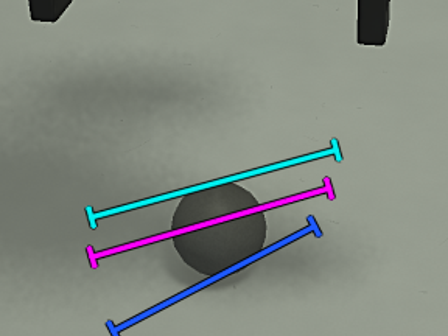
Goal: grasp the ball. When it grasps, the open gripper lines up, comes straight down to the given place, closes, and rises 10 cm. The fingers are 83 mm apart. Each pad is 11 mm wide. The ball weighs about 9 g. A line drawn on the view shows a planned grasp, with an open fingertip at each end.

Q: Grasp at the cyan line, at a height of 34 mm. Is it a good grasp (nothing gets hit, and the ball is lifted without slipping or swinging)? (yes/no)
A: no
